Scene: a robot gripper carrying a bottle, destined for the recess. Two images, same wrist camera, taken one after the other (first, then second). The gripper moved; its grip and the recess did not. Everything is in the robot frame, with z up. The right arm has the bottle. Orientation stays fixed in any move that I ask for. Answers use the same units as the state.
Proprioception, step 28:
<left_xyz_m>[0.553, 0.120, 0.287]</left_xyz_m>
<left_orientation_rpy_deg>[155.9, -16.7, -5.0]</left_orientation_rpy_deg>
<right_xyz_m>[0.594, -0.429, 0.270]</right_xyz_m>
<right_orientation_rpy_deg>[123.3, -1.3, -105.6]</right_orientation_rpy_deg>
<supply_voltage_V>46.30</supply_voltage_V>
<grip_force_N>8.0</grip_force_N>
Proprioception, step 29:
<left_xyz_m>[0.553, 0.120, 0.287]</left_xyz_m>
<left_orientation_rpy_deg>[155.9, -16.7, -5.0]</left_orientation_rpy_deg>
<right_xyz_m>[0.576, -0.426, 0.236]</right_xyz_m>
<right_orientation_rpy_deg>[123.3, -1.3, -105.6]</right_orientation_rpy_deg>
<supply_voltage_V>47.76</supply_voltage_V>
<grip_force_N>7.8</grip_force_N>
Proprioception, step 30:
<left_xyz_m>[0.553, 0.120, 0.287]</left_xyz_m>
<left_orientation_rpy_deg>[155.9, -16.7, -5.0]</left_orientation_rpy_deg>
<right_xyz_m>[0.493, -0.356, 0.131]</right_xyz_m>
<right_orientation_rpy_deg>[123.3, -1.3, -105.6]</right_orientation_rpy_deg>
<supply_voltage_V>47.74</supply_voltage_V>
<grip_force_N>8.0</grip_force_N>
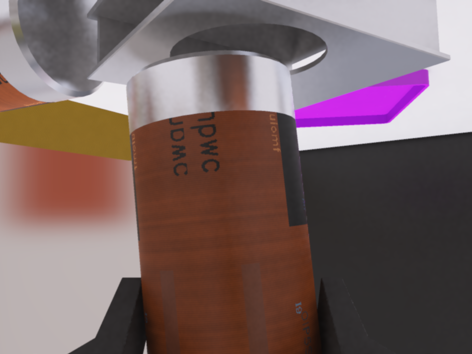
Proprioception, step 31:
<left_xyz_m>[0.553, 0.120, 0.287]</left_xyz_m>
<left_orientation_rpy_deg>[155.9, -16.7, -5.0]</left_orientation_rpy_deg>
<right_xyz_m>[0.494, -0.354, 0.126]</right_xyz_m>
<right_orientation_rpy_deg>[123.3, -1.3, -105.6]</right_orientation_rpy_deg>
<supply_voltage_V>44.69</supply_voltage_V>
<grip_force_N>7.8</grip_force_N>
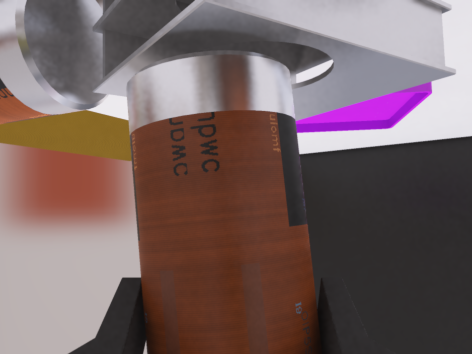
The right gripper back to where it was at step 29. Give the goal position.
[0.576, -0.426, 0.236]
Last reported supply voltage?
44.69 V
